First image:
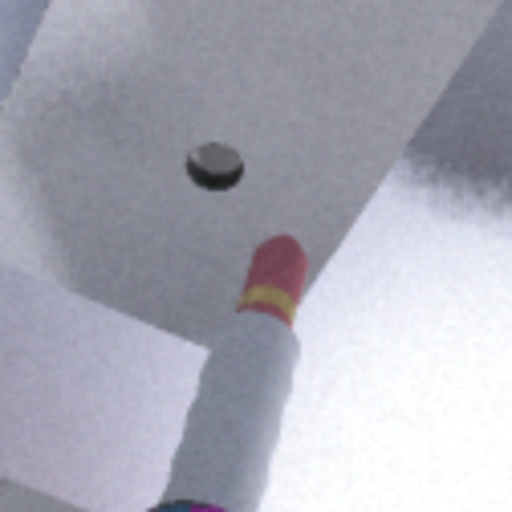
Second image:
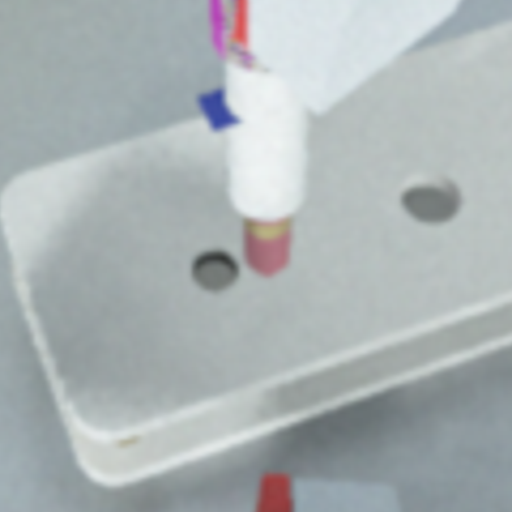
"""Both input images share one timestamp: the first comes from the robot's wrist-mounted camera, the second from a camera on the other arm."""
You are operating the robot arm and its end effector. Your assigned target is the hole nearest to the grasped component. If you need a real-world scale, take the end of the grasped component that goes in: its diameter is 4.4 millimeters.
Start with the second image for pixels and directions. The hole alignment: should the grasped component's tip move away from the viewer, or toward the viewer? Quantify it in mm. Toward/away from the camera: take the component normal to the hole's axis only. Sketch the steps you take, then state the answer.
The second image: tip at (267, 267), hole at (215, 270)
The first image: tip at (285, 244), hole at (214, 167)
Let g be the gap along the axis, d the offset away from the second image's camera, and s the offset to the right in the second image
s ≈ 5.0 mm
In the second image it looks 0.6 mm out along the axis: 0.47 g + 0.88 d - 0.04 s = 0.6
In the first image it looks 4.9 mm out along the axis: 0.56 g - 0.58 d - 0.59 s = 4.9
Solving: g = 9.6 mm, d = -4.2 mm
Answer: 4.2 mm away

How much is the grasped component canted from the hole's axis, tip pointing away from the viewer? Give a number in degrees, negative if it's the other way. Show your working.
If it were straight, the grasped component would be seen about 29° from end-on
It's seen about 33° from end-on
Its back end leans 33 - 29 = 4° away from the viewer, so its tip points toward the viewer
Answer: -4

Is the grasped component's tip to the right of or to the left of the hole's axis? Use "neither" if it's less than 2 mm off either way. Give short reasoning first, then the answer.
Tip at (267, 267), hole at (215, 270)
Gap along the axis ≈ 9.6 mm
Pushed straight in, it lands at (260, 313)
Its miss has a component of 49.5 px to the right
Scale that way ≈ 9.86 px/mm
Offset = 49.5 / 9.86 = 5.0 mm
Answer: right

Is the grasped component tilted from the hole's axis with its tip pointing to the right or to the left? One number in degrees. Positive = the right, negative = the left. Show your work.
Tip at (267, 267)
20 mm back along its center line: (267, 134)
If it were straight, that would be at (284, 150)
The difference has a component of 19.0 px to the left
At about 12.39 px/mm, that's 19.0 / 12.39 = 1.5 mm
Its back end leans asin(1.5 / 20) = 4° that way, so its tip points to the right
Answer: 4
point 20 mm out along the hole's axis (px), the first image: (186, 319)
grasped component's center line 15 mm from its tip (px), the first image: (250, 368)
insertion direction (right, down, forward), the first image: [0.10, -0.63, 0.77]
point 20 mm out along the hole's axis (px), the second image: (223, 164)
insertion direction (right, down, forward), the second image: [-0.01, 0.51, 0.86]
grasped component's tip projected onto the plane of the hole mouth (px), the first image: (292, 176)
